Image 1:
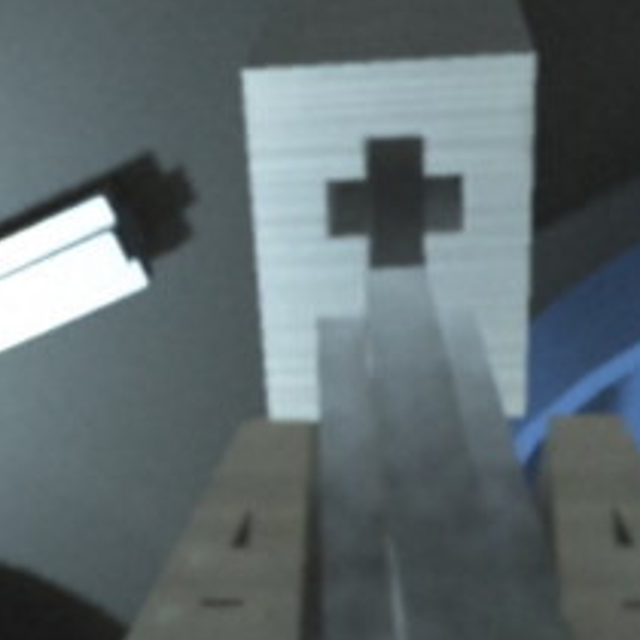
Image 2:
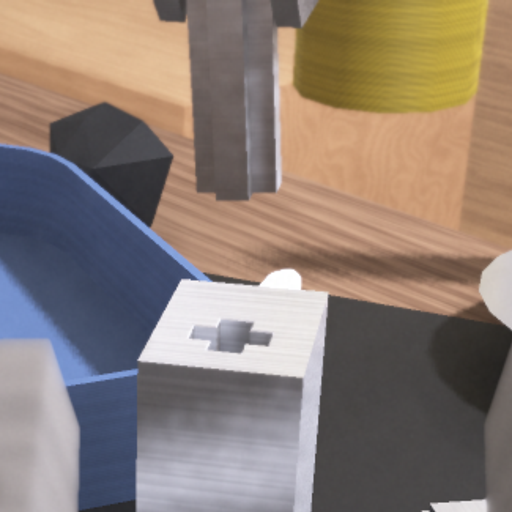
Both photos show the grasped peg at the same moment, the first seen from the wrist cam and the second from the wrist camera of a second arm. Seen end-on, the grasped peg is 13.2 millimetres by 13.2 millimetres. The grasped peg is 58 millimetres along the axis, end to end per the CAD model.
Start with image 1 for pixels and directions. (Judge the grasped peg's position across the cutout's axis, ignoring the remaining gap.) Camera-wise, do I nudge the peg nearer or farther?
nearer
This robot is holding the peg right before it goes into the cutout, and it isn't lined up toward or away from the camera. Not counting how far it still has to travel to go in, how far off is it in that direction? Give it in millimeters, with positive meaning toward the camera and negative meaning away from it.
-4.1 mm
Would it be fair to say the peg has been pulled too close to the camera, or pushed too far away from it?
pushed
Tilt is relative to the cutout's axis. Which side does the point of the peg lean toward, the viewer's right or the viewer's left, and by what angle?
The viewer's left, 4°
